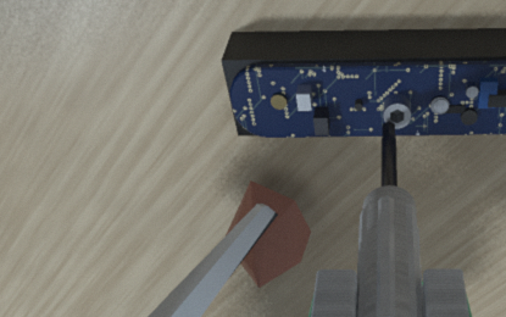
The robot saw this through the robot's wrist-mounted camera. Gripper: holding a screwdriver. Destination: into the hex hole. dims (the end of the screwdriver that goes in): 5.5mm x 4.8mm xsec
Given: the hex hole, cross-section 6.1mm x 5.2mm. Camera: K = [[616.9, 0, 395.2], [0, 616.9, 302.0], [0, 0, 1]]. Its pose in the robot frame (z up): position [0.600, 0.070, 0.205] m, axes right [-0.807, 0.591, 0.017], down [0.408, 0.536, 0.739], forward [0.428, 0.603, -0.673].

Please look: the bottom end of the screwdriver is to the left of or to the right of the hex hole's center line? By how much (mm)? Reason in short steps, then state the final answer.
Tip at x=388, y=127, hex hole at x=397, y=116
Gap along the axis ≈ 2.6 mm
Pushed straight in, it lands at x=388, y=123
Its miss has a component of 8.8 px to the left
Scale that way ≈ 2.66 px/mm
Offset = 8.8 / 2.66 = 3.3 mm
So: Left, 3.3 mm
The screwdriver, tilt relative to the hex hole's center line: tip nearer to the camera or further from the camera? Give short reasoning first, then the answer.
If it were straight, the screwdriver would be seen about 32° from end-on
It's seen about 28° from end-on
Its tail end leans 32 - 28 = 4° nearer to the camera, so its tip points further from the camera
So: Further
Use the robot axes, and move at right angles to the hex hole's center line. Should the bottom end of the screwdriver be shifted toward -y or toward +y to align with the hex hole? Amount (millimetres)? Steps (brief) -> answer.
Move to the right ≈ 3.3 mm, along [-0.82, 0.58, 0.00]
Move further from the camera ≈ -2.8 mm, along [0.58, 0.82, 0.00]
y: 3.3 × 0.58 + -2.8 × 0.82 = -0.4 mm
So: -y, 0.4 mm
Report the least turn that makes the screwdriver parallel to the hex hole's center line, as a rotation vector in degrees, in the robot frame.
[-3, 2, 0]
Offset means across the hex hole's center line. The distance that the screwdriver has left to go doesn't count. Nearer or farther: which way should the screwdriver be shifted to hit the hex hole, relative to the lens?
Nearer
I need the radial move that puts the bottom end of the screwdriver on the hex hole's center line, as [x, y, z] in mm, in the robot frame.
[-4.3, -0.4, 0.0]
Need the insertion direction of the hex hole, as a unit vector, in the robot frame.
[0.00, 0.00, -1.00]
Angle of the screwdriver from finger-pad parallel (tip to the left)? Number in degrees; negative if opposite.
0
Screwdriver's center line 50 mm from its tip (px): x=389, y=204
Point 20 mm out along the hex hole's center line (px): x=398, y=146
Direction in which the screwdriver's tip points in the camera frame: [-0.01, -0.70, 0.72]
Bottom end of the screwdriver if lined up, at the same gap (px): x=397, y=120
